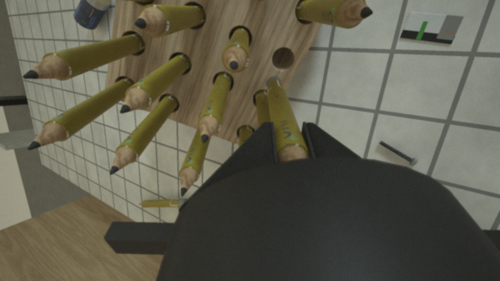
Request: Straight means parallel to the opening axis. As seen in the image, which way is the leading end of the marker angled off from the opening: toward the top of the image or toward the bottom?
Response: bottom

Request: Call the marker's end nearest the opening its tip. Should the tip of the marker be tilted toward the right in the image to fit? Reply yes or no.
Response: no

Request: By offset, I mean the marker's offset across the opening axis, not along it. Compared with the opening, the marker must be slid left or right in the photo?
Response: Right

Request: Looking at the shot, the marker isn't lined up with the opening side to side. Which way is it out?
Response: Left

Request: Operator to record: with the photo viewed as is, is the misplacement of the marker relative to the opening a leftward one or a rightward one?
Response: Leftward

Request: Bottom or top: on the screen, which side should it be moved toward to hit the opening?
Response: top

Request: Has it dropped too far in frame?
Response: Yes

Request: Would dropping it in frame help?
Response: No
